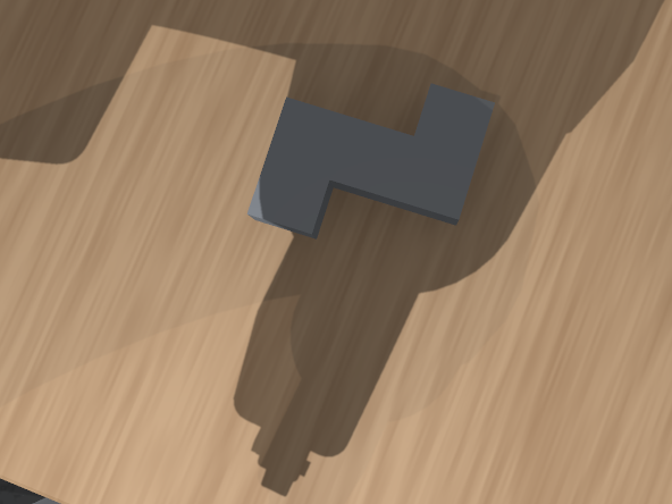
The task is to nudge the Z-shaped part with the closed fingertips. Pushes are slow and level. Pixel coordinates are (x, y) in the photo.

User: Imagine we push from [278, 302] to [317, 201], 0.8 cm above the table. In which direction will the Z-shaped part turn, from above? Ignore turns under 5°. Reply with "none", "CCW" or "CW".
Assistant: CW
